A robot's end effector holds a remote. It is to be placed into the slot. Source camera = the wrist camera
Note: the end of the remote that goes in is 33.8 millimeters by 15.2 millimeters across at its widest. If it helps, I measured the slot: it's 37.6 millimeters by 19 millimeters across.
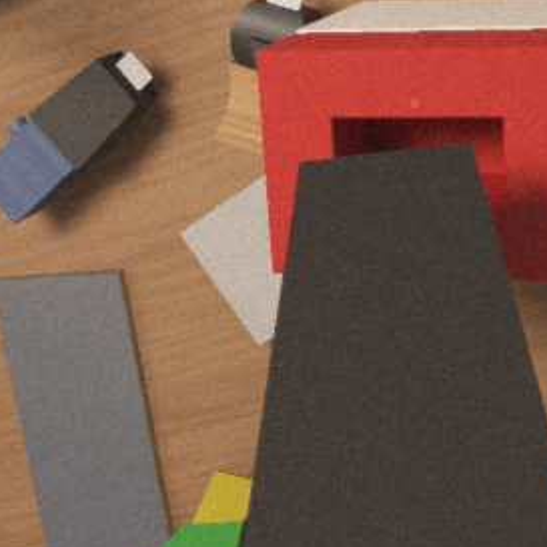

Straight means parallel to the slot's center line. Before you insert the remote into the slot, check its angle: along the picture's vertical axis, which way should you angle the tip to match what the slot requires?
Down
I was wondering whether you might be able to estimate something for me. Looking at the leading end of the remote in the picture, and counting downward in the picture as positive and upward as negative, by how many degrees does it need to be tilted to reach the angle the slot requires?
+5°
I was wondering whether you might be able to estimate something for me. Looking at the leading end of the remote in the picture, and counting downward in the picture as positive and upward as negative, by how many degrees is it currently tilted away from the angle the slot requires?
-5°
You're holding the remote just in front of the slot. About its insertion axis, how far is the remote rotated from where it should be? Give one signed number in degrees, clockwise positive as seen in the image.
-3°
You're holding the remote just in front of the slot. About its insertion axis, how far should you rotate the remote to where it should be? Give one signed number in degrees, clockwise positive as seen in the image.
+3°
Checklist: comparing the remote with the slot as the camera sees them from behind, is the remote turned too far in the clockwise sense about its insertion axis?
No
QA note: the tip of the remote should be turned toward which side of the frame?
Right
